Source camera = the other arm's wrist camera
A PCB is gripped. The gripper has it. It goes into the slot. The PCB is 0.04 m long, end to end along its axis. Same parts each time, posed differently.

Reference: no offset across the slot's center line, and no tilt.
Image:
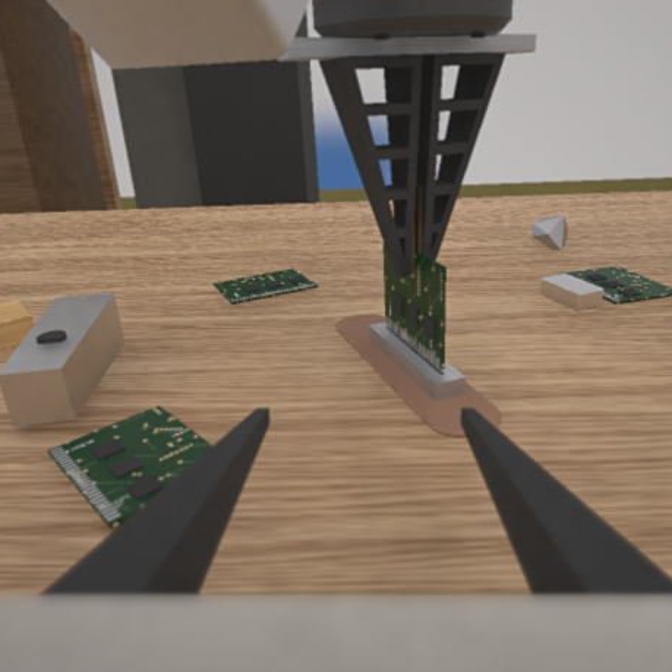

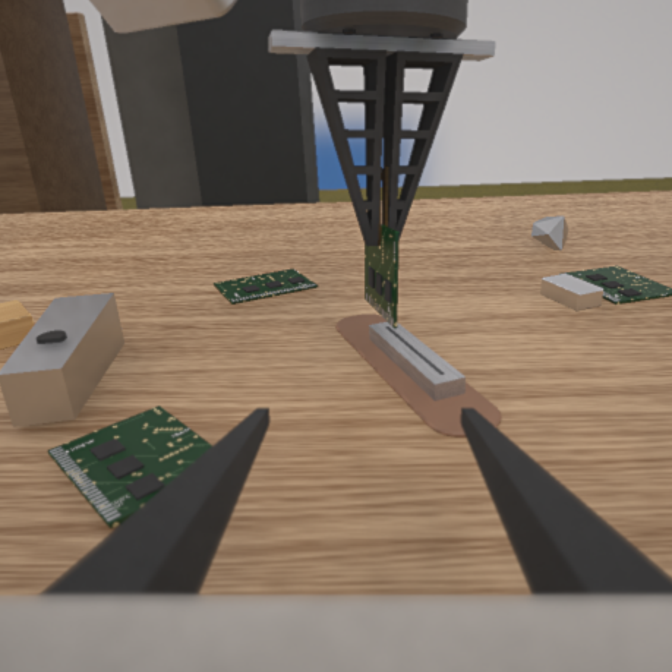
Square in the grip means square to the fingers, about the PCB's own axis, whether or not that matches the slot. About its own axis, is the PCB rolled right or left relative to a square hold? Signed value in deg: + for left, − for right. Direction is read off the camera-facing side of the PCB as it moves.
0

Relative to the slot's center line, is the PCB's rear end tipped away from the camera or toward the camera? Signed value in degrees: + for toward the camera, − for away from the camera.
-6

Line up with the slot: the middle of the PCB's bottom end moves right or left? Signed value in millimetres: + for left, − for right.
-13.9
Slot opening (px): [412, 348]
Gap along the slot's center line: 4.6 mm

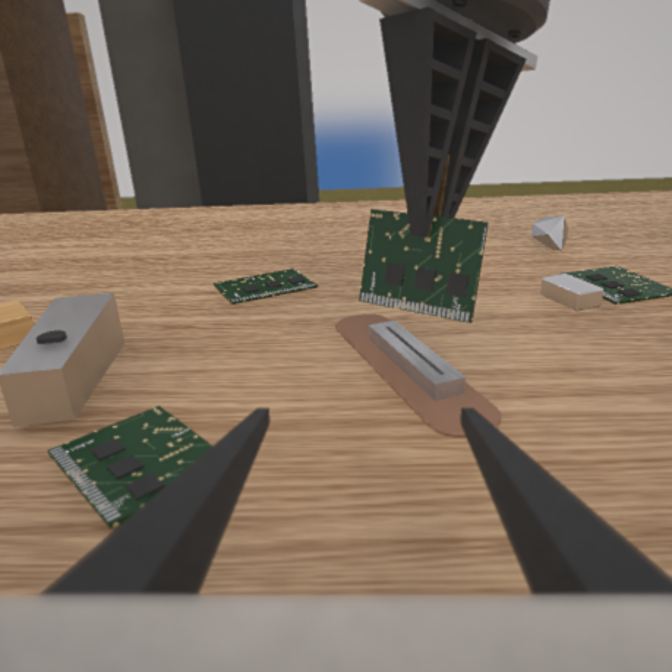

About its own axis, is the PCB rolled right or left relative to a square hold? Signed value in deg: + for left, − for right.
-19

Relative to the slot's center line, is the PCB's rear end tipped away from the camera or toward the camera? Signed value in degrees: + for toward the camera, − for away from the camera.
-14

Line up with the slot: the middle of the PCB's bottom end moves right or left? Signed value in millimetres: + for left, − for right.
0.4
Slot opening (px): [412, 348]
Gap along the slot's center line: 12.6 mm

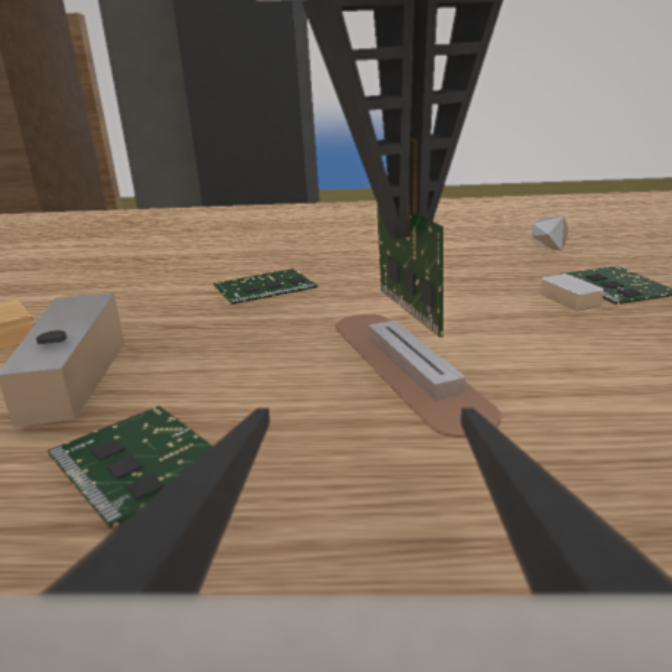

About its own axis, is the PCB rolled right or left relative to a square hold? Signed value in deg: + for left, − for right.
0

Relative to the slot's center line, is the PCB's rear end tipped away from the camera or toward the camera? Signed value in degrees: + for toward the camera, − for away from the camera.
2

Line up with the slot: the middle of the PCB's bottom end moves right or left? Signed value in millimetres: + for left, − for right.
-1.1
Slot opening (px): [412, 348]
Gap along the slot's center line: 19.2 mm

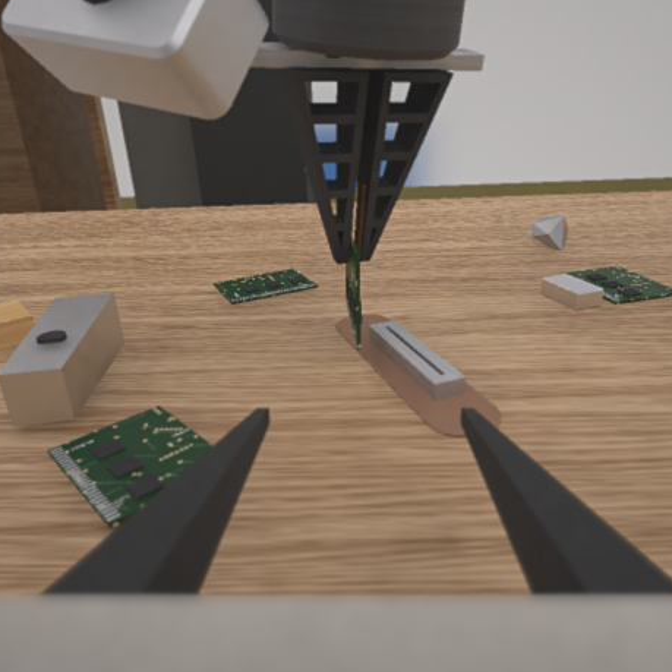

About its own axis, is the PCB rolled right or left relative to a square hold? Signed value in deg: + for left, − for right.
16

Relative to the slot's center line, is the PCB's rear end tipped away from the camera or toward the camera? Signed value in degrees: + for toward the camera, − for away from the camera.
1

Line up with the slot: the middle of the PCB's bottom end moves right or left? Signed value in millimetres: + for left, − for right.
-25.3
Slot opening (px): [412, 348]
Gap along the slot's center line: 1.2 mm

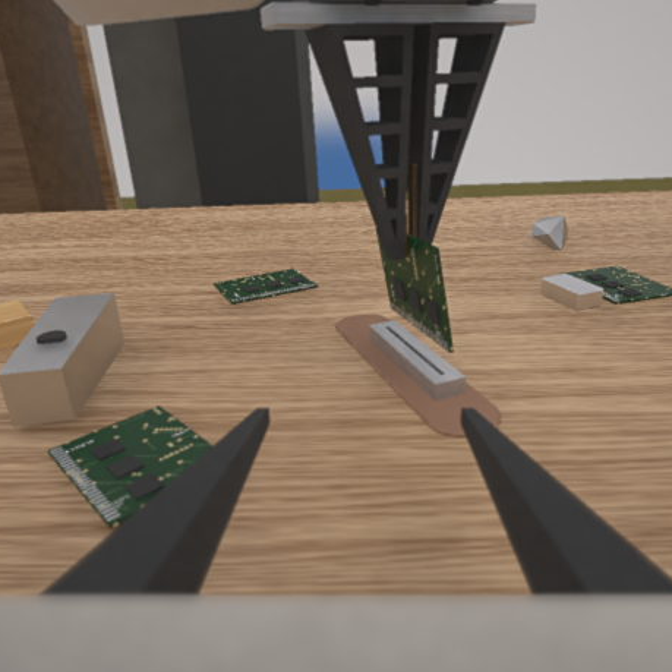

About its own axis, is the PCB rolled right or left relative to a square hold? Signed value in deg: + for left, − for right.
0

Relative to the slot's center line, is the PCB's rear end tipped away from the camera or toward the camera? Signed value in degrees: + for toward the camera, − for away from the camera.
4

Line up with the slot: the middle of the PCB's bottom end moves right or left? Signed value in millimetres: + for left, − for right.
2.9
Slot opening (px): [412, 348]
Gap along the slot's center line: 11.0 mm

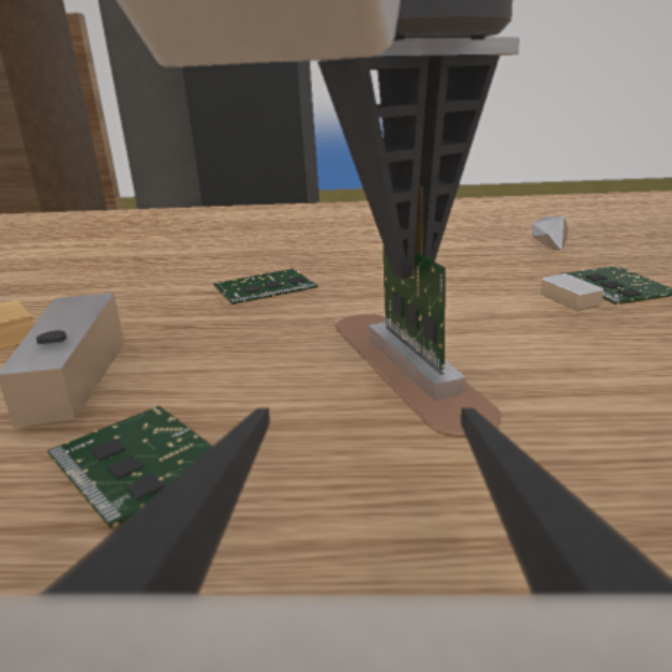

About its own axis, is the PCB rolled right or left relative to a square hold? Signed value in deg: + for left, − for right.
13

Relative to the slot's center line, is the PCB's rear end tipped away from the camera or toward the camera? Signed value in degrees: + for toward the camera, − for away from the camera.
0

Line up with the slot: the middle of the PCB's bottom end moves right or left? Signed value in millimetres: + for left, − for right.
-0.1
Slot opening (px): [412, 348]
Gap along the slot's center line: 1.5 mm
